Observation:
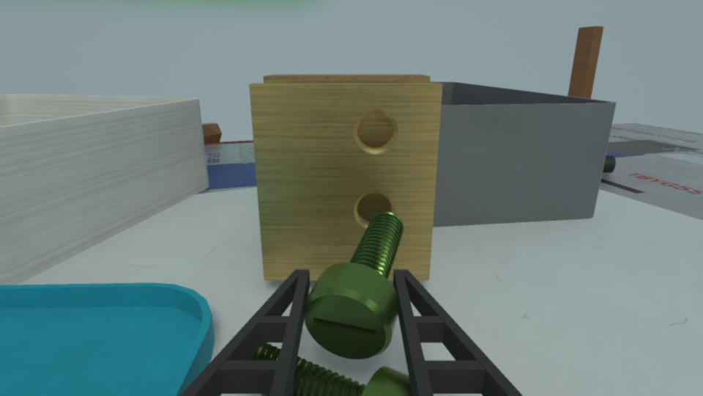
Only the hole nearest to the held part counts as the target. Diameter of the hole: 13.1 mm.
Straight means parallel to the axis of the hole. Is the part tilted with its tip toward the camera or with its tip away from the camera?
It's tilted 6° with its tip toward the camera.

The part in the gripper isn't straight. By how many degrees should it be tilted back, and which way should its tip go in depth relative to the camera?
6°, tip away from the camera

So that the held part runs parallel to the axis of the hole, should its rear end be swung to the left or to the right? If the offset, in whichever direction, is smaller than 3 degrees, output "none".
Right

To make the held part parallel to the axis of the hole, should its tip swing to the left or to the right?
Left
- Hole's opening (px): [374, 210]
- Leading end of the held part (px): [387, 225]
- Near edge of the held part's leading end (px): [384, 210]
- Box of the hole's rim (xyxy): [357, 194, 392, 227]
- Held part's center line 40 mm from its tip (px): [353, 306]
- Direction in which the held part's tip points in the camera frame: [0.29, -0.46, 0.84]
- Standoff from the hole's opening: 13.8 mm
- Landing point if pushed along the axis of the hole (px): [384, 211]
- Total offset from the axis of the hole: 3.6 mm
